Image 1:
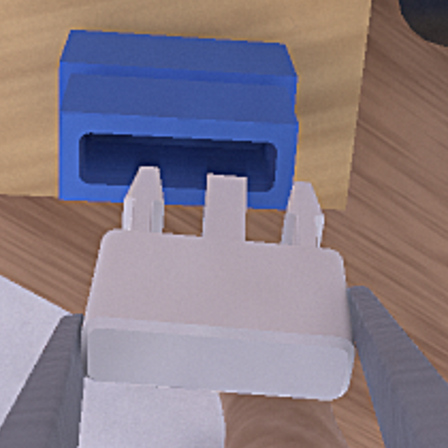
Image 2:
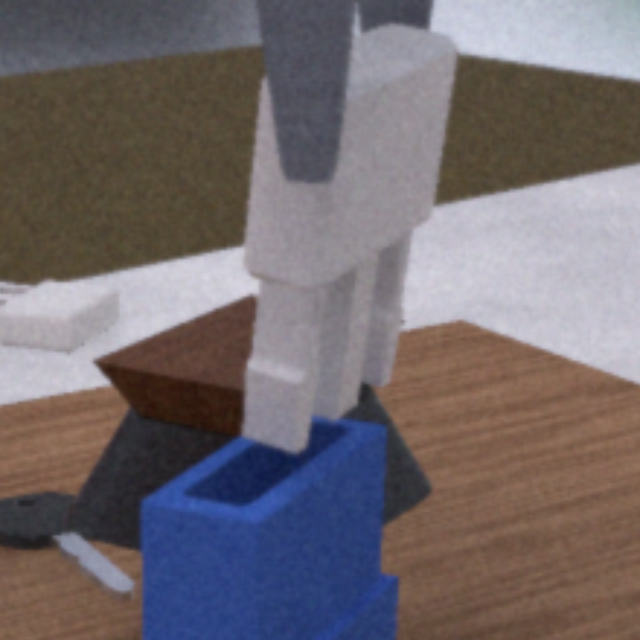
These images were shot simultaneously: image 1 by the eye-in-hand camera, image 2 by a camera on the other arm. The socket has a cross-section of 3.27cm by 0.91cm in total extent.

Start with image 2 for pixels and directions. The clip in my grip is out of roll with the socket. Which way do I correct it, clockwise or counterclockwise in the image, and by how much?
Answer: Counterclockwise, by 2°.
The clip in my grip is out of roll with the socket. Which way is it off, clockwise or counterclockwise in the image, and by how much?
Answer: Clockwise, by 2°.
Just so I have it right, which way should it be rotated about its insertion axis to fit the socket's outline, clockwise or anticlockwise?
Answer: Anticlockwise
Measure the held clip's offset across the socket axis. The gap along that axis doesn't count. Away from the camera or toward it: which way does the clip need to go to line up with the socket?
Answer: toward
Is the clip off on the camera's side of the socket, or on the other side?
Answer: the other side
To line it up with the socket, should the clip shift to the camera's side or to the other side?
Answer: the camera's side
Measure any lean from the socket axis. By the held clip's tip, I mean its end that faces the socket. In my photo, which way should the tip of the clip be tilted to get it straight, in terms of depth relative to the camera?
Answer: Toward the camera
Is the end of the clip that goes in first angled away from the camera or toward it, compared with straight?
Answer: away
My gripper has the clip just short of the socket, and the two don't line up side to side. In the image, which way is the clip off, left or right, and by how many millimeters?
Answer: Right, 6.0 mm
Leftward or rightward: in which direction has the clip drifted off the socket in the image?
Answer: Rightward
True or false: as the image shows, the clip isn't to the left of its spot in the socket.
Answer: True
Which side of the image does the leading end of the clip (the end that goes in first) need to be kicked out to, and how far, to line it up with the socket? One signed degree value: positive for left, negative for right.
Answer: -5°
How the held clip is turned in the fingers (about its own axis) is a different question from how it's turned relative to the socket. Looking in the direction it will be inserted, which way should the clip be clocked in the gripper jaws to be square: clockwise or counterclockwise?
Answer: Counterclockwise
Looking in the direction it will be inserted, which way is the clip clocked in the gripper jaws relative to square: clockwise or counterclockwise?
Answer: Clockwise
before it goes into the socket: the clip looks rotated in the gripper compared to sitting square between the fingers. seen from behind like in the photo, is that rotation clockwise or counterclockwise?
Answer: clockwise
